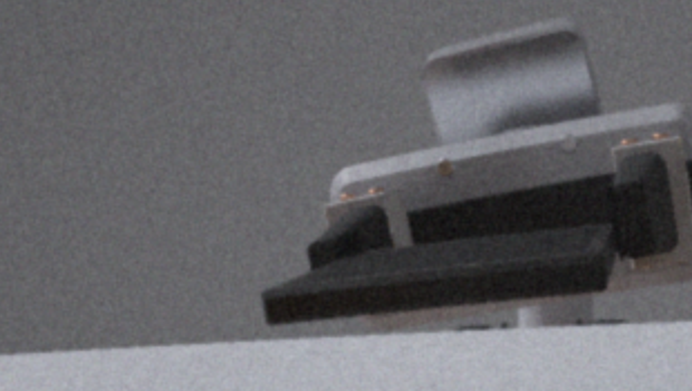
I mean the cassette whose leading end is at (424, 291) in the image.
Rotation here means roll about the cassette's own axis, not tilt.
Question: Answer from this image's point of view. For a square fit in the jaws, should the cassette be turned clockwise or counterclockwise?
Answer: counterclockwise
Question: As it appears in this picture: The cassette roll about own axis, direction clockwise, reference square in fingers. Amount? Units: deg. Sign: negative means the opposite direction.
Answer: 4.0
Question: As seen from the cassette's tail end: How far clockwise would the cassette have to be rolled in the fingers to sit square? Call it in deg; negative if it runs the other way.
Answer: 4.0
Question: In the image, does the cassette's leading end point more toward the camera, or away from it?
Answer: toward
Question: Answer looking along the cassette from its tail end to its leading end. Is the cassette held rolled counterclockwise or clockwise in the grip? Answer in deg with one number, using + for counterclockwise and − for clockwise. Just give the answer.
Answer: 4.0
